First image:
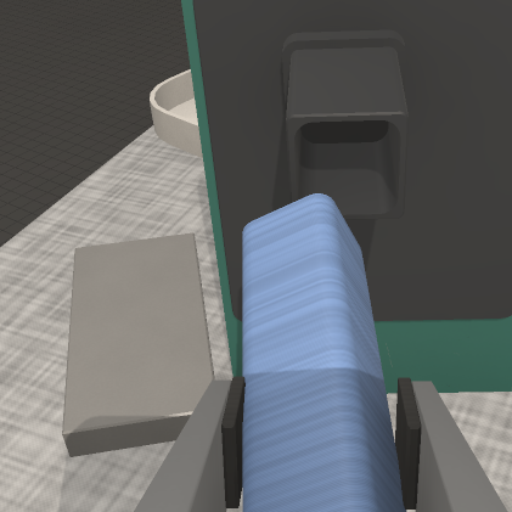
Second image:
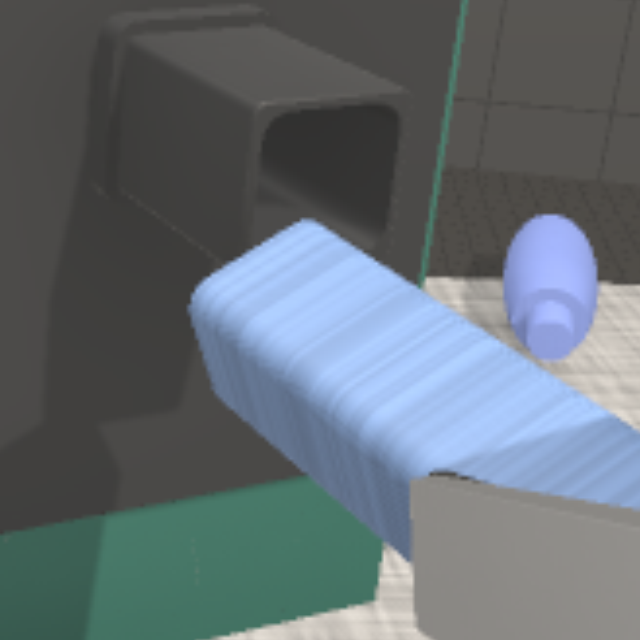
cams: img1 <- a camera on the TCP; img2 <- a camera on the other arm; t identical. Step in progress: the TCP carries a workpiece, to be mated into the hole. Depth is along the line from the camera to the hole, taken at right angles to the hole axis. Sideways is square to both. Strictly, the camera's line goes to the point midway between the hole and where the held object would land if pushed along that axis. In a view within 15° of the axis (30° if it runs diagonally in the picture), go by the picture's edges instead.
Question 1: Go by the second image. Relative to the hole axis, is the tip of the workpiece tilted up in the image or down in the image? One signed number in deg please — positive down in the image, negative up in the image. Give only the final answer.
-1
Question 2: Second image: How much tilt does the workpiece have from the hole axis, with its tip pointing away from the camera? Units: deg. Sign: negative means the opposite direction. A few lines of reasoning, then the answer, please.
If it were straight, the workpiece would be seen about 42° from end-on
It's seen about 47° from end-on
Its tail end leans 47 - 42 = 5° away from the camera, so its tip points toward the camera
Answer: -5
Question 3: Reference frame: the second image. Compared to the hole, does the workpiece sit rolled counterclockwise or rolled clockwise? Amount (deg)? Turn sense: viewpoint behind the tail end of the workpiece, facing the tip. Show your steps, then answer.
Across its tip, its midline runs from [202, 354] to [333, 271]
Matched to the hole, that would run from [200, 325] to [333, 299]
So it's rolled about 24° counterclockwise
Answer: Counterclockwise, 24 deg
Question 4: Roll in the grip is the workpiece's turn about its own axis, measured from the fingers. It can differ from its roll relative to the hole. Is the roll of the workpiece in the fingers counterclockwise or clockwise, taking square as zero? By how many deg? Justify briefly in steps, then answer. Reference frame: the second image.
Across its tip, its midline runs from [202, 354] to [333, 271]
Square in the fingers, that would run from [201, 323] to [333, 301]
So it's rolled about 26° counterclockwise
Answer: Counterclockwise, 26 deg
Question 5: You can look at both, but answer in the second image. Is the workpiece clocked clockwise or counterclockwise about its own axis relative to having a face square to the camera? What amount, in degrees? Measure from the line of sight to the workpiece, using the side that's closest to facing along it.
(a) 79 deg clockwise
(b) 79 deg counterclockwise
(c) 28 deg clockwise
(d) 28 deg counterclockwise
c
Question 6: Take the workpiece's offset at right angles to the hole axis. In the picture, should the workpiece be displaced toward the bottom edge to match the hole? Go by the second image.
No
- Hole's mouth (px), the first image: [347, 170]
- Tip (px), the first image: [302, 244]
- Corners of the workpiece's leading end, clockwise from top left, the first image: [235, 228], [326, 187], [367, 259], [282, 295]
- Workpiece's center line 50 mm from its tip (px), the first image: [319, 425]
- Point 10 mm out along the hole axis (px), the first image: [348, 195]
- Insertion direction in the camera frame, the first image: [0.01, -0.66, 0.75]
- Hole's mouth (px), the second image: [326, 184]
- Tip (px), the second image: [268, 312]
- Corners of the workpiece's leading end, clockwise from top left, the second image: [183, 292], [318, 209], [347, 330], [220, 411]
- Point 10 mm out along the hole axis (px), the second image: [372, 211]
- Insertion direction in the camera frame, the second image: [-0.36, -0.34, 0.87]
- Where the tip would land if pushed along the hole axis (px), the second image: [250, 299]
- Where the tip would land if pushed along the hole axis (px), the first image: [303, 233]
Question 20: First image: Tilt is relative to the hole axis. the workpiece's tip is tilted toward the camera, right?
yes
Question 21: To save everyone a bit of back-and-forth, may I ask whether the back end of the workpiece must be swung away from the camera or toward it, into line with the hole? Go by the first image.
Toward
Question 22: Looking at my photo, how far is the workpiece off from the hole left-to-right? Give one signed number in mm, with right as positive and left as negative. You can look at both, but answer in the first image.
-9.3 mm
